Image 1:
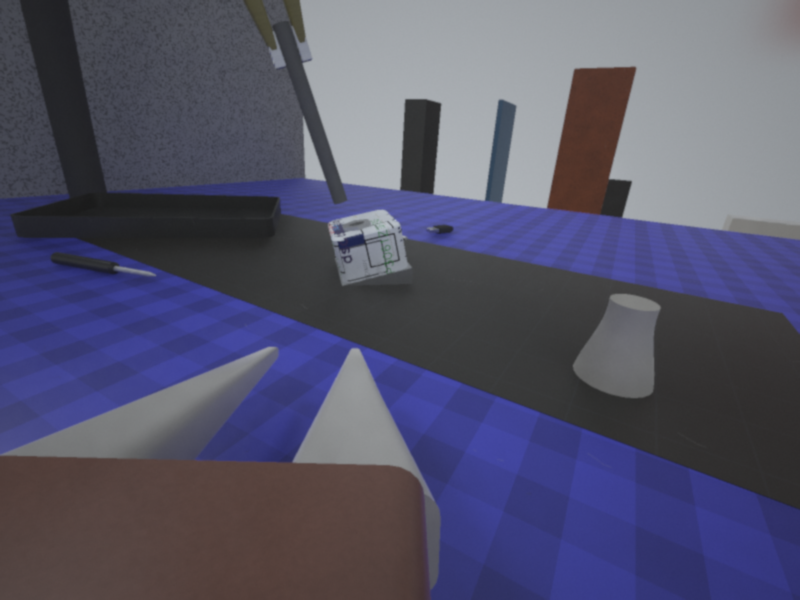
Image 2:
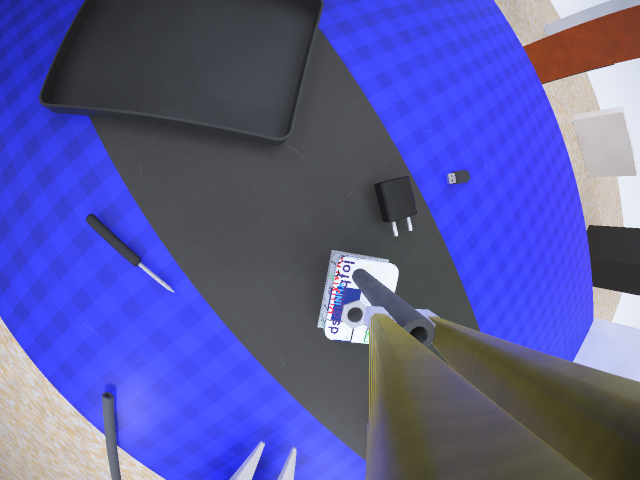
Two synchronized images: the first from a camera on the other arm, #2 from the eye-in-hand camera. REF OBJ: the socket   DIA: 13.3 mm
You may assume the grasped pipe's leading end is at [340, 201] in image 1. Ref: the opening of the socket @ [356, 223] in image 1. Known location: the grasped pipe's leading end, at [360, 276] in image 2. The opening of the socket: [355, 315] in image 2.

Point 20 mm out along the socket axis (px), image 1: [350, 199]
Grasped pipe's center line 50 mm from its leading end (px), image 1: [321, 143]
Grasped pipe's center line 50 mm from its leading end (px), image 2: [372, 288]
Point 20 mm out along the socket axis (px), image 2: [360, 322]
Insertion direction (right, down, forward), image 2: [-0.10, -0.03, 0.99]
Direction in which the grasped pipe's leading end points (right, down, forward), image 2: [-0.01, -0.03, 1.00]
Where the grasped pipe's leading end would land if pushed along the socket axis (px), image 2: [356, 273]
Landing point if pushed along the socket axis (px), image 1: [344, 217]
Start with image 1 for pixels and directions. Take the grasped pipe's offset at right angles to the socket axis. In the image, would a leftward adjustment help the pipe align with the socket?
No
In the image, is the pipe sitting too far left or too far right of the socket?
Left
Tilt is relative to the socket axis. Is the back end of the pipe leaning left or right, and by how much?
Left, 5°
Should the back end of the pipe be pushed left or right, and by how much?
Right, 5°
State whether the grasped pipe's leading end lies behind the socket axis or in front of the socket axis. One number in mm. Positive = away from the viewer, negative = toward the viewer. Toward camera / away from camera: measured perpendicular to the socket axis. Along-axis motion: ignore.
+34.5
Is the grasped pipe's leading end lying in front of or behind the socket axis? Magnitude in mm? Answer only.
Behind, 34.5 mm
